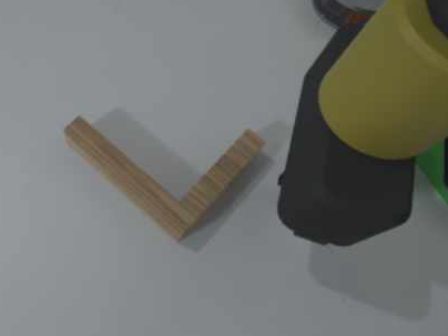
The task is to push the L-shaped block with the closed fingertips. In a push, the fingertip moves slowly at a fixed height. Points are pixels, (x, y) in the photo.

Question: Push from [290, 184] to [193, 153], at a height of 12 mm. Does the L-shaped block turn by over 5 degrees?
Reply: Yes
